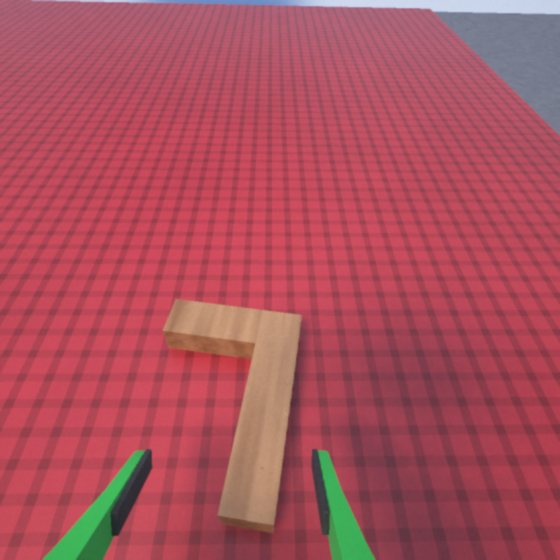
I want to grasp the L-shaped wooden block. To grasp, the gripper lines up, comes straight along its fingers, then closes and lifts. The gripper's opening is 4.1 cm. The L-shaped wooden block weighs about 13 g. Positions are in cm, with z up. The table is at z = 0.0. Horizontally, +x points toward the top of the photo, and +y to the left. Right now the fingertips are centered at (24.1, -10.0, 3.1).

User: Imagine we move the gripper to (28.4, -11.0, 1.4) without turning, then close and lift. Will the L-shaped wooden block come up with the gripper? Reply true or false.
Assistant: false
